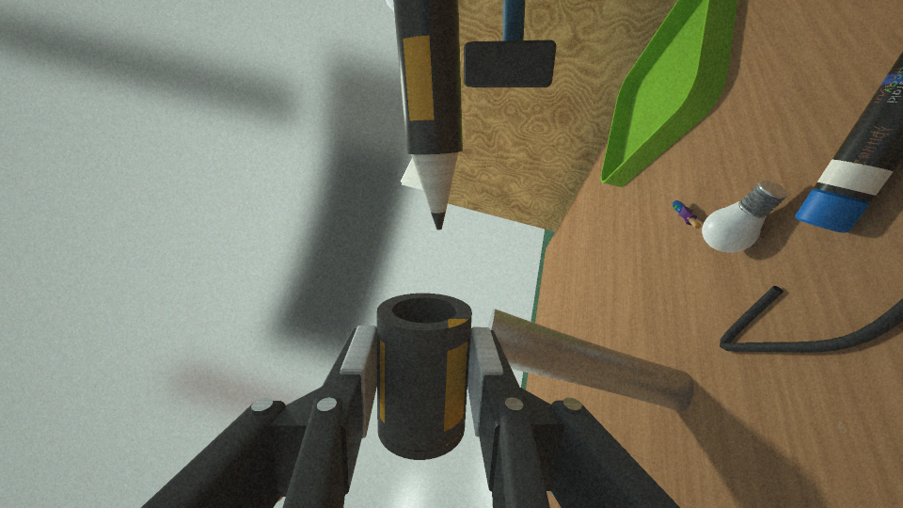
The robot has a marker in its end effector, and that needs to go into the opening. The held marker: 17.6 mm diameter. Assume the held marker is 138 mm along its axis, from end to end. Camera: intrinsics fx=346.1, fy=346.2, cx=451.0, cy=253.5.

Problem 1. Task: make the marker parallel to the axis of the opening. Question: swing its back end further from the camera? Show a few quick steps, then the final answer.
If it were straight, the marker would be seen about 81° from end-on
It's seen about 73° from end-on
Its back end leans 81 - 73 = 8° nearer to the camera, so its leading end points further from the camera
Answer: yes
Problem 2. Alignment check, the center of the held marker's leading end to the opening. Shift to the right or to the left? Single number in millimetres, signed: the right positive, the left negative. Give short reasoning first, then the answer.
Leading end at (439, 229), opening at (425, 309)
Gap along the axis ≈ 29.7 mm
Pushed straight in, it lands at (436, 310)
Its miss has a component of 11.3 px to the right
Scale that way ≈ 2.78 px/mm
Offset = 11.3 / 2.78 = 4.1 mm
Answer: -4.1
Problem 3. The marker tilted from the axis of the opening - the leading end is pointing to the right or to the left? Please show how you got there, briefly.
Leading end at (439, 229)
50 mm back along its center line: (429, 62)
If it were straight, that would be at (445, 67)
The difference has a component of 15.8 px to the left
At about 3.38 px/mm, that's 15.8 / 3.38 = 4.7 mm
Its back end leans asin(4.7 / 50) = 5° that way, so its leading end points to the right
Answer: right
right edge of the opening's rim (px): (457, 310)
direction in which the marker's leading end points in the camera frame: [0.04, 0.93, 0.37]
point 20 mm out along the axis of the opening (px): (426, 255)
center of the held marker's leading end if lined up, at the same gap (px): (427, 228)
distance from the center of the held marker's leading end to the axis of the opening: 4.2 mm
